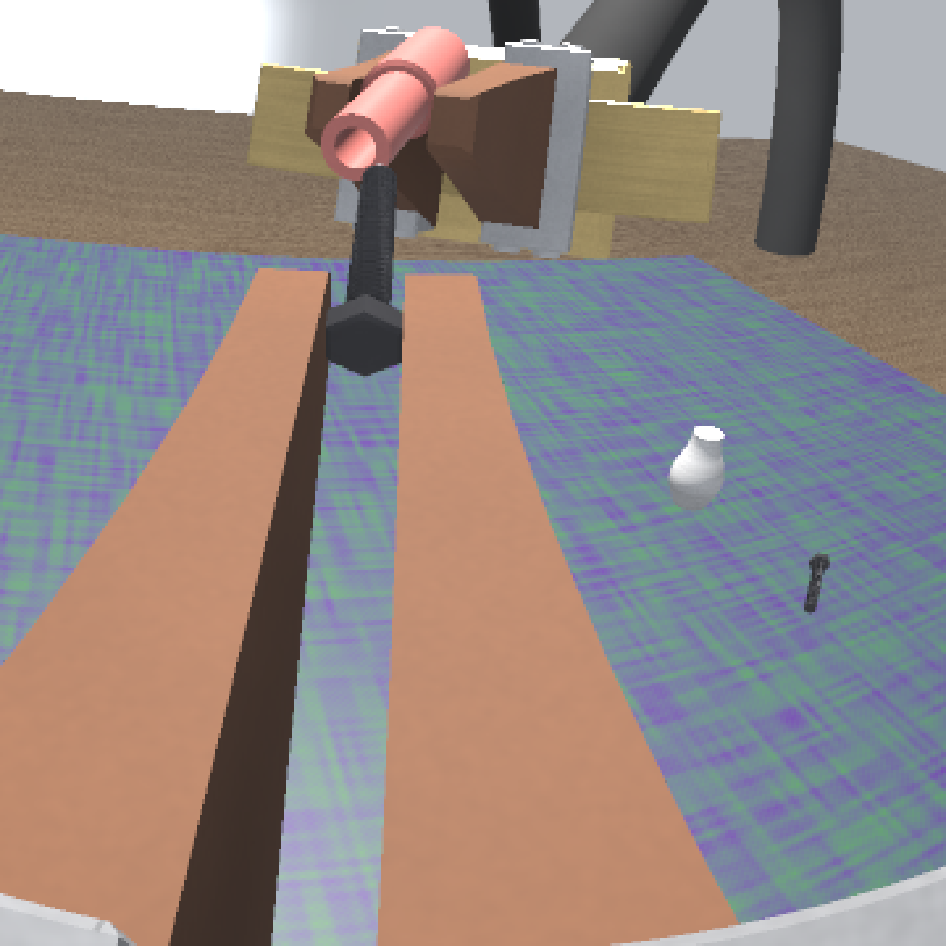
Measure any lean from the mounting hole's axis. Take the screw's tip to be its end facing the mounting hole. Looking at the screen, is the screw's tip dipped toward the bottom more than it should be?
No
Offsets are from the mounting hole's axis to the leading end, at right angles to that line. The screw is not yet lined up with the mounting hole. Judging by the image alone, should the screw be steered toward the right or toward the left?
Toward the left
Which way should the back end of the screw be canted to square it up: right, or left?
It should be canted left.
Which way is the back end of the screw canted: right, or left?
It's canted right.
